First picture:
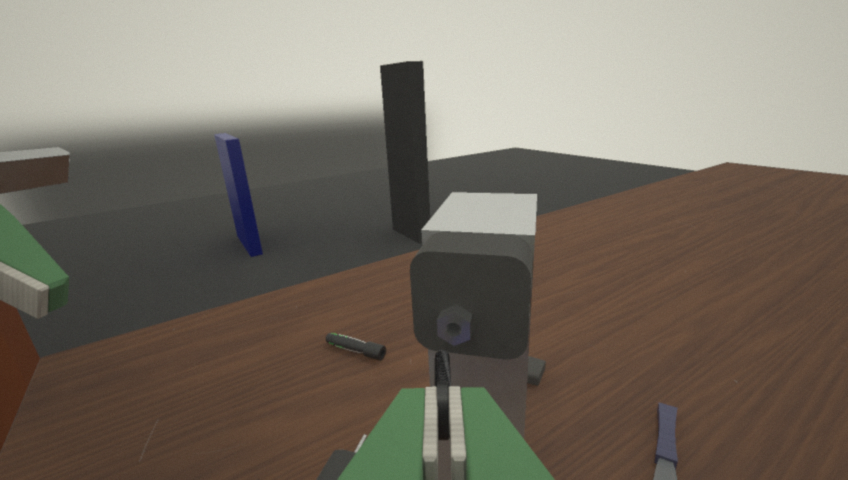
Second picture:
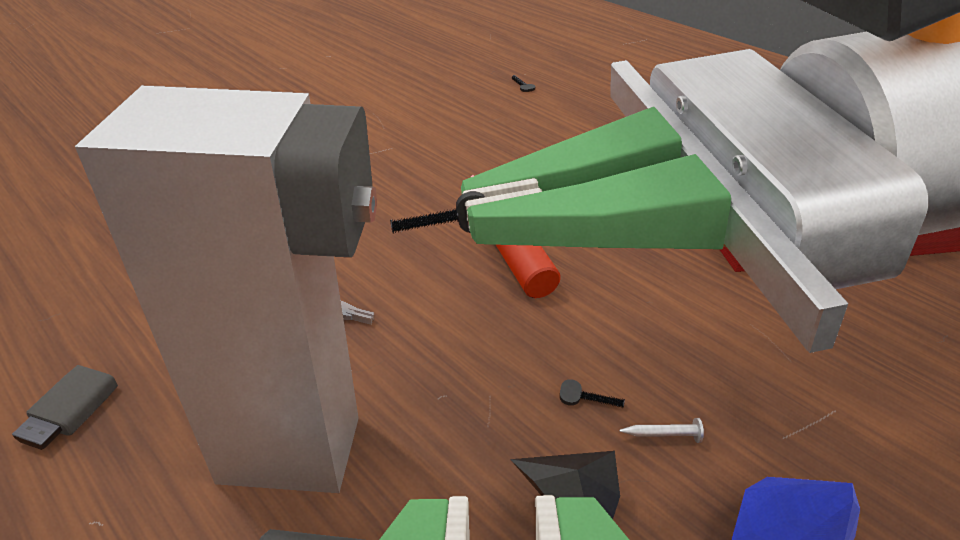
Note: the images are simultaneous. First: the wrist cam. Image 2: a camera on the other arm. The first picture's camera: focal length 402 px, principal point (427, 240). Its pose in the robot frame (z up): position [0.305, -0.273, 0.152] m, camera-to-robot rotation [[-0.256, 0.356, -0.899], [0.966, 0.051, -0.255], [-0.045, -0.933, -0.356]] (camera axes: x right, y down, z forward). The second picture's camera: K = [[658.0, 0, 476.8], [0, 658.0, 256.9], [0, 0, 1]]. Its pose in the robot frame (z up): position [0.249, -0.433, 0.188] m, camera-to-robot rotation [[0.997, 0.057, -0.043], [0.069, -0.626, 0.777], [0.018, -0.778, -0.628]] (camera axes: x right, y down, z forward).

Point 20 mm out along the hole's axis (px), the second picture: (449, 208)
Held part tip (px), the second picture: (391, 226)
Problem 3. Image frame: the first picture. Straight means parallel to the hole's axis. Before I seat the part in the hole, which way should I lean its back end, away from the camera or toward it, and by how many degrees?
Away from the camera, by 11 degrees.
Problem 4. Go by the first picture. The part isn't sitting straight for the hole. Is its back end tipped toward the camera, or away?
Toward
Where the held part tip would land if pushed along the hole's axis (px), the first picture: (446, 345)
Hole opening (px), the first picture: (453, 329)
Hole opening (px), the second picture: (373, 204)
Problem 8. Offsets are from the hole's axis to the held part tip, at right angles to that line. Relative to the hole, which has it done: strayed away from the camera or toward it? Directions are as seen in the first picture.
away
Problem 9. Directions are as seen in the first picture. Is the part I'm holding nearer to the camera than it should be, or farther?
It's farther than it should be.
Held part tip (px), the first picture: (442, 356)
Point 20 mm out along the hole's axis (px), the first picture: (435, 379)
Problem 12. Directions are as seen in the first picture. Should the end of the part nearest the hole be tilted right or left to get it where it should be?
right
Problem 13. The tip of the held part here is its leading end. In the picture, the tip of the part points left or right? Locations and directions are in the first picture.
left
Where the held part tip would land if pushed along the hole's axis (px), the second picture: (373, 225)
